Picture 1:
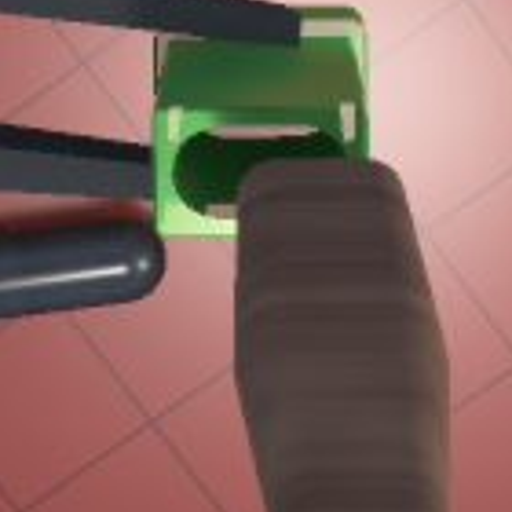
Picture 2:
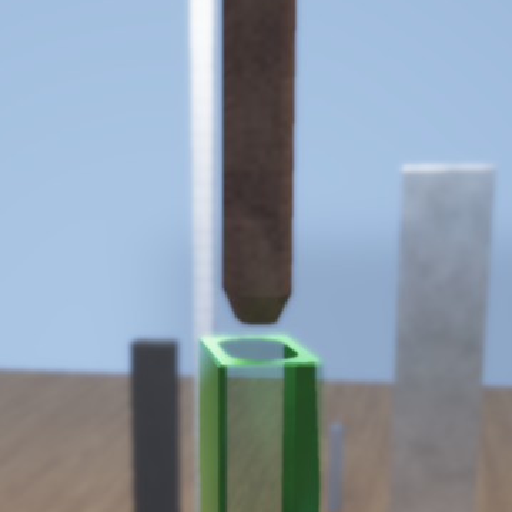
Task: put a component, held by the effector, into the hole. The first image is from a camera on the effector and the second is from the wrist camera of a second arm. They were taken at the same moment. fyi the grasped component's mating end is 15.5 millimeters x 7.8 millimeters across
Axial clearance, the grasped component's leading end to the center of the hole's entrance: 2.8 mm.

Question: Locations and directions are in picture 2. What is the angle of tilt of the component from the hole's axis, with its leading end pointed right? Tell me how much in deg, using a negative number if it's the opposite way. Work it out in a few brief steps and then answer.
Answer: Leading end at (255, 320)
30 mm back along its center line: (257, 83)
If it were straight, that would be at (257, 83)
The difference has a component of 0.7 px left
At about 7.98 px/mm, that's 0.7 / 7.98 = 0.1 mm
Its tail end leans asin(0.1 / 30) = 0° that way
Final answer: 0

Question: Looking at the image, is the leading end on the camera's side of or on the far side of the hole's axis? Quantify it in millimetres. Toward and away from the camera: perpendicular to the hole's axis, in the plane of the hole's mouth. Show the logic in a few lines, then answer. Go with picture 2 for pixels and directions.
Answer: Picture 2: leading end at (255, 320), hole at (256, 348)
Picture 1: leading end at (319, 189), hole at (260, 172)
Let g be the gap along the axis, d the offset away from picture 2's camera, and s the offset to the right in picture 2
s ≈ -0.1 mm
In picture 2 it looks 3.8 mm out along the axis: 0.98 g + 0.18 d = 3.8
In picture 1 it looks 5.5 mm across the axis (right is positive): 0.98 d - 0.18 s = 5.5
Solving: g = 2.9 mm, d = 5.6 mm
Final answer: Far side, 5.6 mm
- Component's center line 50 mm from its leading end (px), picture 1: (339, 355)
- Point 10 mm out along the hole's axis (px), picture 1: (260, 199)
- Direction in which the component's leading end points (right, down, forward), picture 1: [0.06, -0.21, 0.98]
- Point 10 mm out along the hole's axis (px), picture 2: (257, 270)
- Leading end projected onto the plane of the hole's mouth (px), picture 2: (255, 341)
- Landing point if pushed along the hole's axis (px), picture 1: (318, 181)
